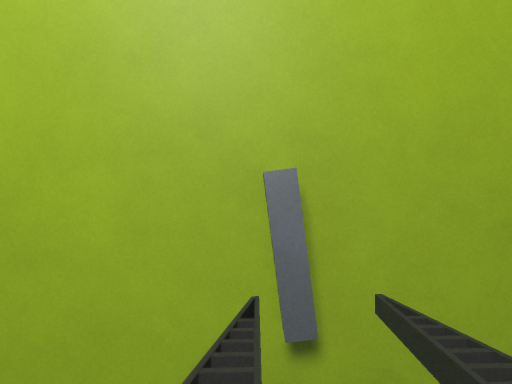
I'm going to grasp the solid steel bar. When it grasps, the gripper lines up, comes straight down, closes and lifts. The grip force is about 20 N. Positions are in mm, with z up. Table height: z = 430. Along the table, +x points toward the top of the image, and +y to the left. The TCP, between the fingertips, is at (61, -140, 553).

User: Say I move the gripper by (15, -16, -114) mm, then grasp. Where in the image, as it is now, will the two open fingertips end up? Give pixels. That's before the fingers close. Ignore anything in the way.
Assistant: (275, 238) and (339, 237)

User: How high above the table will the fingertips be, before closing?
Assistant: 9 mm

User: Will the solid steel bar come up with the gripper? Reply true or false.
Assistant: false
